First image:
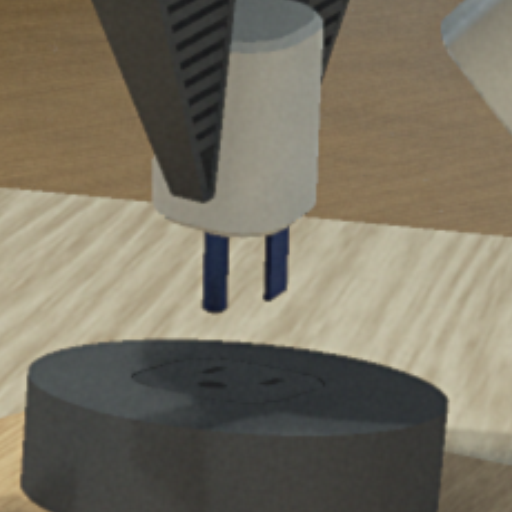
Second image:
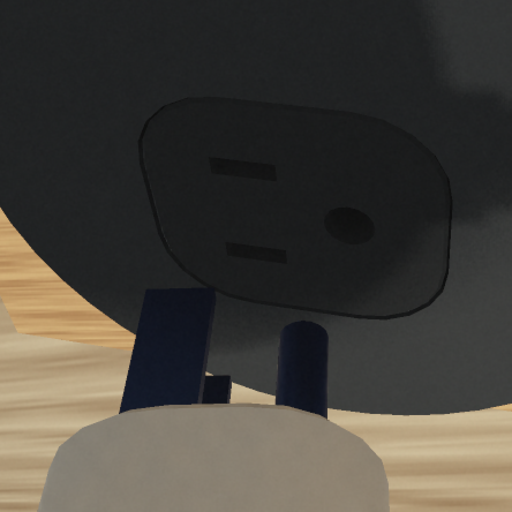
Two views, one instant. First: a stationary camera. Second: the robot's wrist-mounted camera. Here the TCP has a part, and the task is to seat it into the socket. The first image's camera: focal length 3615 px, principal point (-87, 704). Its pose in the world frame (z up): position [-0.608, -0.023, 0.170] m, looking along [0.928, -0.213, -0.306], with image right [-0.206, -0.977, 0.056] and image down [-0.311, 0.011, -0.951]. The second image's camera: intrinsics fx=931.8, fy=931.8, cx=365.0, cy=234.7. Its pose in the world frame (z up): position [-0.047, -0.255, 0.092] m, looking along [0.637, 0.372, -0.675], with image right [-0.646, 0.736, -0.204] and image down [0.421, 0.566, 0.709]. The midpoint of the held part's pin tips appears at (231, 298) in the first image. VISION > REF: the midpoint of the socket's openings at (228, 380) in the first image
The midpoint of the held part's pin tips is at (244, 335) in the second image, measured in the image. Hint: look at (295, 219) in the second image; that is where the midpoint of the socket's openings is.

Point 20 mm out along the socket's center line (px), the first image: (237, 273)
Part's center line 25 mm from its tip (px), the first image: (235, 171)
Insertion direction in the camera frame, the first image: [-0.06, 0.95, 0.31]
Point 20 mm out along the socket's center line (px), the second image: (240, 369)
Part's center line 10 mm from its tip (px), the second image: (235, 418)
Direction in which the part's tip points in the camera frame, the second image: [-0.02, -0.67, 0.74]
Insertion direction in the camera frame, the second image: [0.20, -0.71, 0.67]
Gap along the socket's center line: 14.8 mm
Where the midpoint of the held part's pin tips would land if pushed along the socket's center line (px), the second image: (283, 228)
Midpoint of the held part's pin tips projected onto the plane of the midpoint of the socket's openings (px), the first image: (224, 377)
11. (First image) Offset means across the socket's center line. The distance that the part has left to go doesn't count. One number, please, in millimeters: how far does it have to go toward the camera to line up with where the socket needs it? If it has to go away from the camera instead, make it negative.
+2.1 mm
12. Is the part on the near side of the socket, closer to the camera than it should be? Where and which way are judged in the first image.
No
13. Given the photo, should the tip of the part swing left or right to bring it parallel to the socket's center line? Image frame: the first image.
Left
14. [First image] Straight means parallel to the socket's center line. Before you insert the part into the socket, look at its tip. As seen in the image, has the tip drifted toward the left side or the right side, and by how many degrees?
The right side, 2.9 degrees
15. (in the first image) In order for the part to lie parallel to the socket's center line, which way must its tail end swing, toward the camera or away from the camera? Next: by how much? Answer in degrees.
13.1 deg away
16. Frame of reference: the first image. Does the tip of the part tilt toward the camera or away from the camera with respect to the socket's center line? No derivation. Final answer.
Away
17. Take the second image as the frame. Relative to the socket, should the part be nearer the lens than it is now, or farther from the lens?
Nearer
